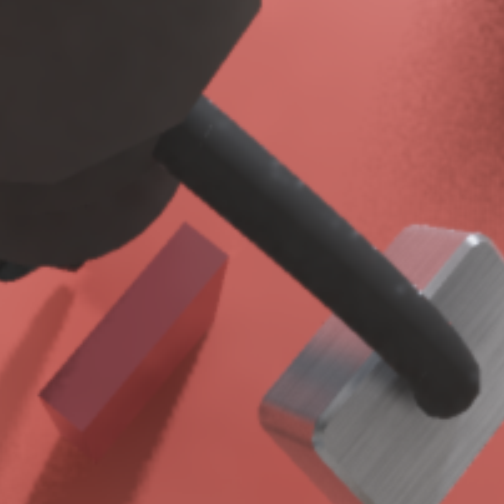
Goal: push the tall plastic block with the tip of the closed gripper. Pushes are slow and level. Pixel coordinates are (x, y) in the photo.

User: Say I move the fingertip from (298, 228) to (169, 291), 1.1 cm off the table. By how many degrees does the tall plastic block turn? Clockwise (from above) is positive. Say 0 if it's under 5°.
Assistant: -11
